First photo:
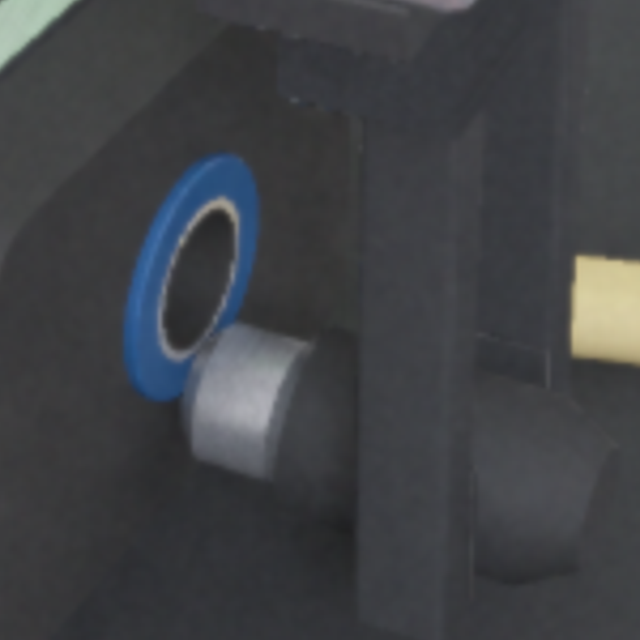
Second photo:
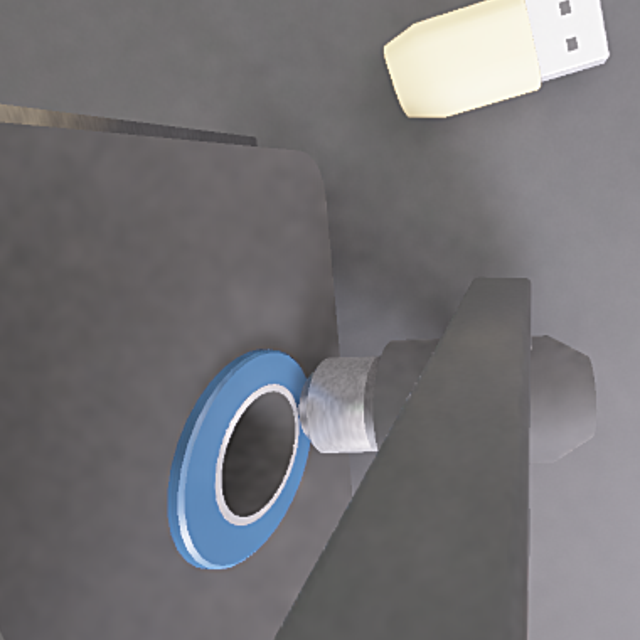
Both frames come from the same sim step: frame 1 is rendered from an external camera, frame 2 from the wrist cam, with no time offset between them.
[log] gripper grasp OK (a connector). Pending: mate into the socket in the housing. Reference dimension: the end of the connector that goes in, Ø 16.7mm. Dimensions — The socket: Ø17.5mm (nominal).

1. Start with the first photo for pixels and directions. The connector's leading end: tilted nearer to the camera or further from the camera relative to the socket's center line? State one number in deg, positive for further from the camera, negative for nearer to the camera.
-5

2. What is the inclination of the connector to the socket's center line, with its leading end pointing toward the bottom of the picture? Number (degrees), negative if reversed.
2

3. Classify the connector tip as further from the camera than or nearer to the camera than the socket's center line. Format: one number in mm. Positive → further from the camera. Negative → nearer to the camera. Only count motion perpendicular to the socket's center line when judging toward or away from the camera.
9

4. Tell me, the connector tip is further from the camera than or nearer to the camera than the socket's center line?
further
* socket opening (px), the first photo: (199, 279)
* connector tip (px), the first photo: (200, 384)
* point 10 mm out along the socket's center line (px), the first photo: (276, 305)
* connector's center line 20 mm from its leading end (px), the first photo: (359, 434)
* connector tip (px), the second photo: (316, 404)
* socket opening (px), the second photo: (263, 451)
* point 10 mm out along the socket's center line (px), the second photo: (332, 455)
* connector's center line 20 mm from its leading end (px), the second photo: (427, 401)
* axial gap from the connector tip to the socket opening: 1 mm
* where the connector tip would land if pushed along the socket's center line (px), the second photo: (312, 404)
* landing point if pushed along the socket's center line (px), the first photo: (195, 383)
